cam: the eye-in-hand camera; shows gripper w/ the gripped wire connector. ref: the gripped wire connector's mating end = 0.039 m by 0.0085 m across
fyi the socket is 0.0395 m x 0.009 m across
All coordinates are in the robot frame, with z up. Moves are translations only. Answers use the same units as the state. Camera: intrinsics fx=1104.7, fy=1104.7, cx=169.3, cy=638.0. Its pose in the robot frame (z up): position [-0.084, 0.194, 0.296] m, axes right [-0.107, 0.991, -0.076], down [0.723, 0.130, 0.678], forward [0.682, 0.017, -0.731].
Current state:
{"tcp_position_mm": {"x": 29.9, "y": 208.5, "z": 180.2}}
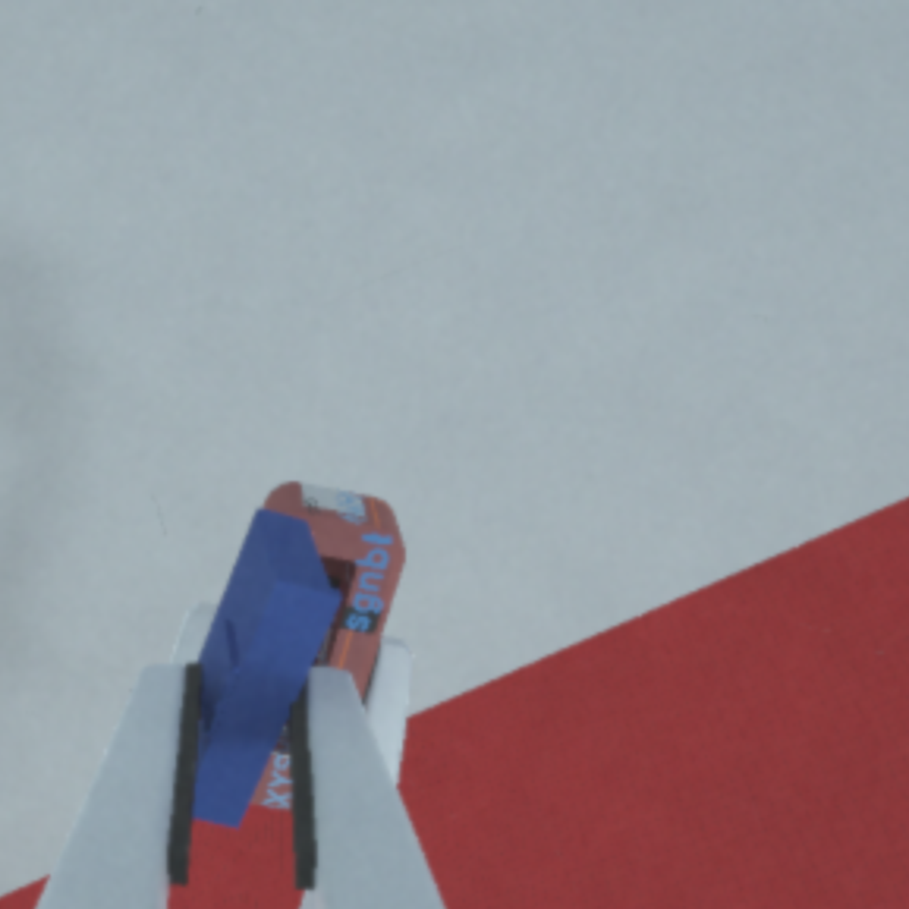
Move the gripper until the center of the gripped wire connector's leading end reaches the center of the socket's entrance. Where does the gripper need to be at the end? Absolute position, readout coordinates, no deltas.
{"x": 42.3, "y": 221.1, "z": 174.0}

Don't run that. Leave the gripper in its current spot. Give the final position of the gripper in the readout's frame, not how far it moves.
{"x": 29.9, "y": 208.5, "z": 180.2}
